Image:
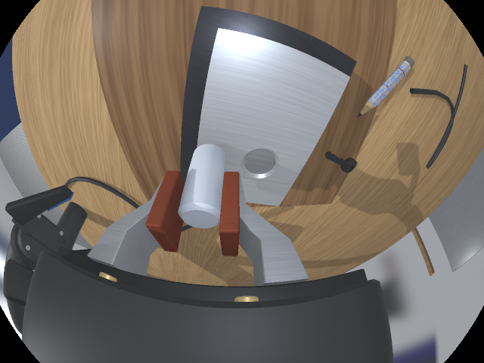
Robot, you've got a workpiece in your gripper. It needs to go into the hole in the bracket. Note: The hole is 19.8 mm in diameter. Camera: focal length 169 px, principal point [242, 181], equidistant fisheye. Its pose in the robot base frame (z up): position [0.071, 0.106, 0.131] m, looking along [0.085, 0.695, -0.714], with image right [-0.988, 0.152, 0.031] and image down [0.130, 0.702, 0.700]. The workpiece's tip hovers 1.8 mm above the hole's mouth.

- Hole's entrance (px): [260, 164]
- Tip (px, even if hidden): [210, 155]
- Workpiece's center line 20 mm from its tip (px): [205, 180]
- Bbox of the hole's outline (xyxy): [244, 151, 276, 176]
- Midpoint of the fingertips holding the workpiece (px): [204, 188]
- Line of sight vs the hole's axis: 39°
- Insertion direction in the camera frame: [-0.03, -0.70, 0.71]
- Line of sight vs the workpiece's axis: 39°
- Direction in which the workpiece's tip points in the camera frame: [-0.02, -0.73, 0.68]
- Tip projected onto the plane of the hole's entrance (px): [210, 153]
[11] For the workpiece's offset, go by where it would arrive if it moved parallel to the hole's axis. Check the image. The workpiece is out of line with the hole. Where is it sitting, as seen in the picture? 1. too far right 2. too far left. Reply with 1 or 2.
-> 2
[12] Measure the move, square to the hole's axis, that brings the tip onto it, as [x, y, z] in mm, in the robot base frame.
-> [-28.3, 13.3, 0.0]
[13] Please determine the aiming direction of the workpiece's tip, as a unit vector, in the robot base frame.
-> [-0.01, -0.05, -1.00]
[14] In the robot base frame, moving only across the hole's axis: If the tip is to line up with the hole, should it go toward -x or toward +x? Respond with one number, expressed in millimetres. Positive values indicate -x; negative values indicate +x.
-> 28.3
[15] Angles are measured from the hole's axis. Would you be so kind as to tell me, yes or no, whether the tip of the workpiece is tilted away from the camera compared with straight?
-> No
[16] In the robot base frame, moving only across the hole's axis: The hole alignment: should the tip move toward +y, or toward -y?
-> +y
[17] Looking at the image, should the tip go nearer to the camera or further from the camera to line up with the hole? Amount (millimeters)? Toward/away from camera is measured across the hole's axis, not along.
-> 8.4 mm further
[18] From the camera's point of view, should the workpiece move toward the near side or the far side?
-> Toward the far side.
